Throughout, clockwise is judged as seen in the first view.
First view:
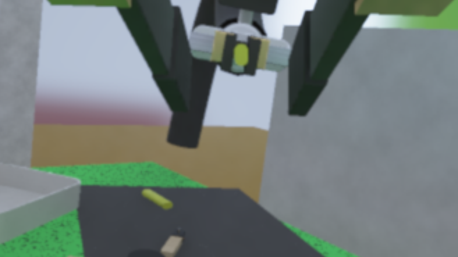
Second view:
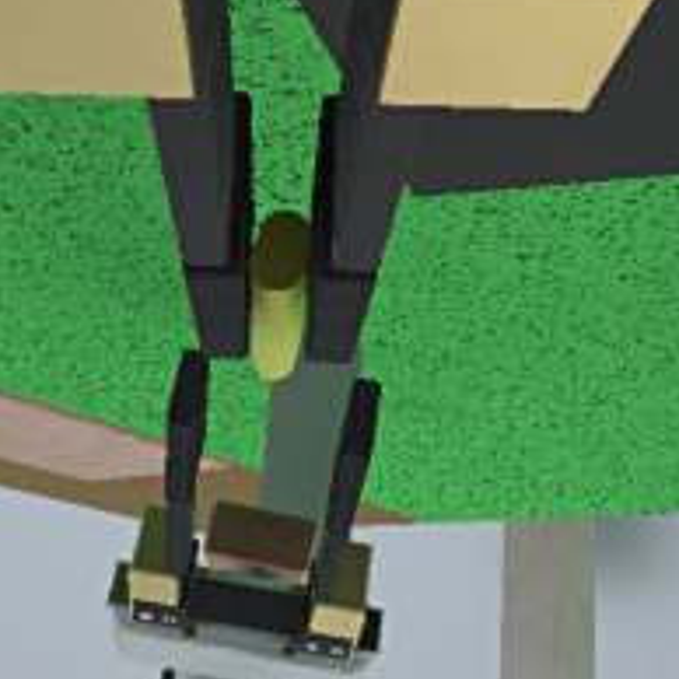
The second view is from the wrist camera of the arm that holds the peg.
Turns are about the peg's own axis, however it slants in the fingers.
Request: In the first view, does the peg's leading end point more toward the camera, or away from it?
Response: toward

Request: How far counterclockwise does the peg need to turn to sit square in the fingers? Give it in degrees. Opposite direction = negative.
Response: -12
